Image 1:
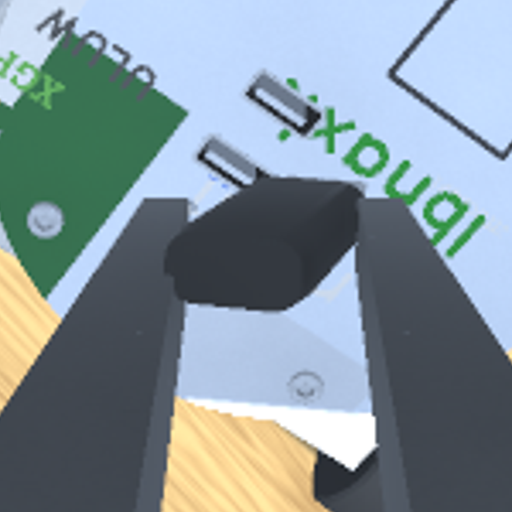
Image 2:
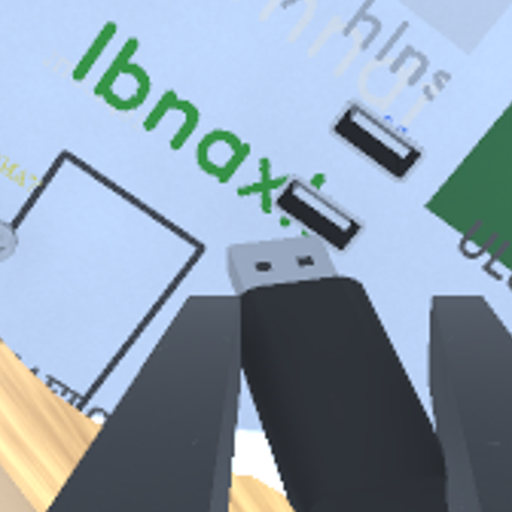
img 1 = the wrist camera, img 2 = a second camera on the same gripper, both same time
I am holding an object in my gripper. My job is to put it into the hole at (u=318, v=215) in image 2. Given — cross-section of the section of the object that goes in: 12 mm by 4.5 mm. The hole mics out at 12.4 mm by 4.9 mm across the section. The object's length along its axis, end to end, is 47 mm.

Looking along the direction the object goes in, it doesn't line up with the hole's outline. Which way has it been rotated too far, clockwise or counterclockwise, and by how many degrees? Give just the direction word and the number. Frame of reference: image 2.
counterclockwise 36.9
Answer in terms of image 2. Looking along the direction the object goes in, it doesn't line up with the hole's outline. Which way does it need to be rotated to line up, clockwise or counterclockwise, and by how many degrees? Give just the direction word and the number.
clockwise 36.9
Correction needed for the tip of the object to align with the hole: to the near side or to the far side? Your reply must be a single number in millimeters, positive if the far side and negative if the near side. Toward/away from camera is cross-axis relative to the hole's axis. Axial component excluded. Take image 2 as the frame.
4.1
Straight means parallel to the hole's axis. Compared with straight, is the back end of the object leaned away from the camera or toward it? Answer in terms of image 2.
Away from the camera
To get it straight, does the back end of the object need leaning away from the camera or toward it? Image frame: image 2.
Toward the camera
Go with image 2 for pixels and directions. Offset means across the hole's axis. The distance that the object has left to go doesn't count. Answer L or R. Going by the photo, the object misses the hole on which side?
L
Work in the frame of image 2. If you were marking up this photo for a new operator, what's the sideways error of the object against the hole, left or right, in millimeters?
Left, 6.0 mm
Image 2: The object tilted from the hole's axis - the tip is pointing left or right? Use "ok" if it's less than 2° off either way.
Left
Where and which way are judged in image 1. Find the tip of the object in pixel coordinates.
[325, 193]
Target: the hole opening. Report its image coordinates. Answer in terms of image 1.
[283, 104]
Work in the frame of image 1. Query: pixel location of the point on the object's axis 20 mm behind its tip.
[292, 221]
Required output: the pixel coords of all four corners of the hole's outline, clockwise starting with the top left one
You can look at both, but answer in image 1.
[262, 71], [323, 115], [304, 137], [244, 94]
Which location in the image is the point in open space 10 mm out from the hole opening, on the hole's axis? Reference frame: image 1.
[284, 127]
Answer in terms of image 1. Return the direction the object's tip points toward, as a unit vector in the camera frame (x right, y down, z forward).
[0.26, -0.17, 0.95]
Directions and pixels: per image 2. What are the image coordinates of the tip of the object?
[273, 253]
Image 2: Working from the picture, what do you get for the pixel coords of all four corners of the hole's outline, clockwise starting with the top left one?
[294, 177], [362, 226], [341, 251], [274, 203]
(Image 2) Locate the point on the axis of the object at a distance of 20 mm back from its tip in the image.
[313, 349]
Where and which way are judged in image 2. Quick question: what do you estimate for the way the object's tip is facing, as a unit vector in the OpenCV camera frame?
[-0.25, -0.60, 0.76]
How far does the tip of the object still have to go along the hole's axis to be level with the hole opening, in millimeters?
25.8 mm
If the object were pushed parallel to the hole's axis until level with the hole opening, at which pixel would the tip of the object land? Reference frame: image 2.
[278, 187]
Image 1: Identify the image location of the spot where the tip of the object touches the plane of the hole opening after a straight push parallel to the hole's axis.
[319, 129]
